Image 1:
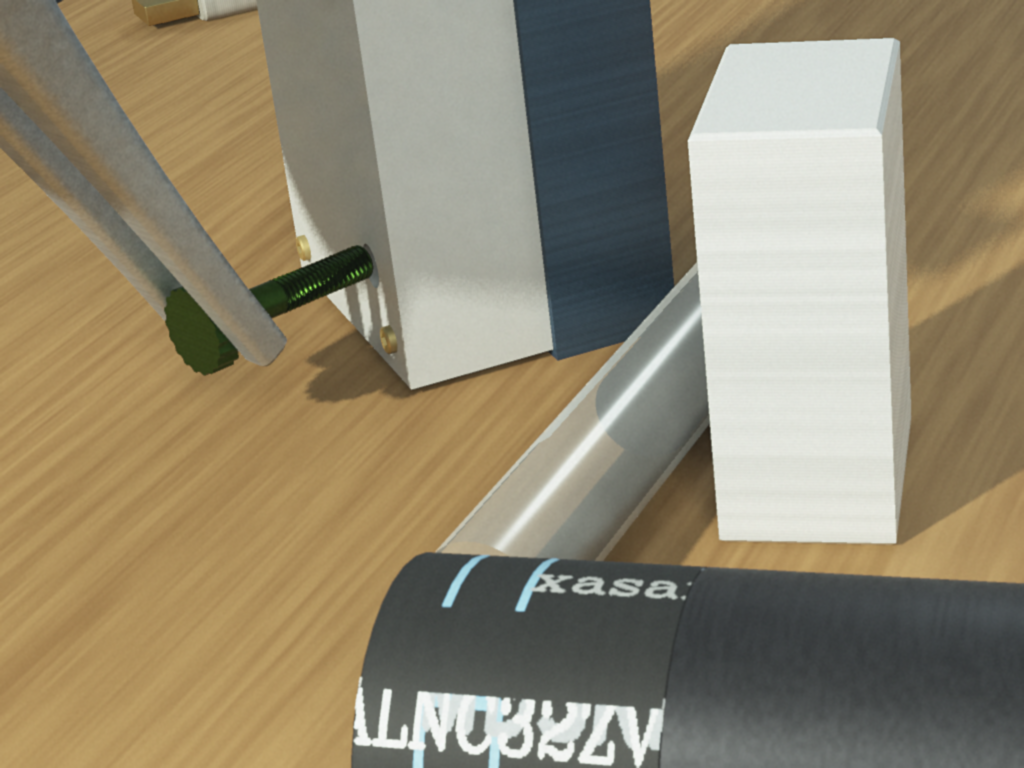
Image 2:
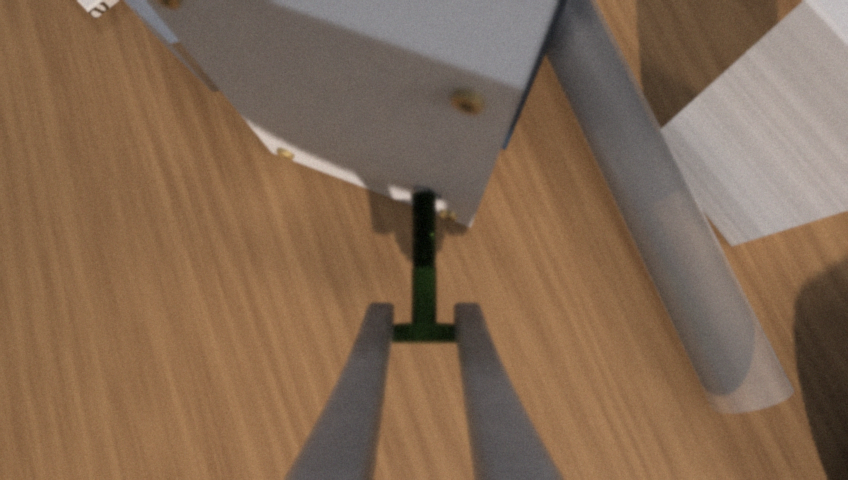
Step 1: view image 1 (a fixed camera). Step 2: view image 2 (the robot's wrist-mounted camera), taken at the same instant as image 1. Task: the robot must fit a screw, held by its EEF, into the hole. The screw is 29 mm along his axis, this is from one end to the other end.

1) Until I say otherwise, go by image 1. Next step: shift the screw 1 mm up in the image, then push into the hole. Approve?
No. That move goes the wrong way. Tilt the screw's rear end 6 degrees up in the image and 20 degrees farther from the camera, pivoting on its tip. Move the screw 1 mm down in the image. Then guide it straight in.
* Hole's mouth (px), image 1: (370, 266)
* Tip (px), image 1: (362, 261)
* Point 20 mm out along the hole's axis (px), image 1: (231, 302)
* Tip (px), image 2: (424, 194)
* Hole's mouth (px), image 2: (427, 192)
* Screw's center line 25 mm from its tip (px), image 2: (424, 321)
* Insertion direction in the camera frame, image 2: [0.36, -0.91, 0.19]
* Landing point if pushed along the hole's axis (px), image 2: (425, 190)
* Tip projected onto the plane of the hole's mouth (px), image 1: (369, 259)
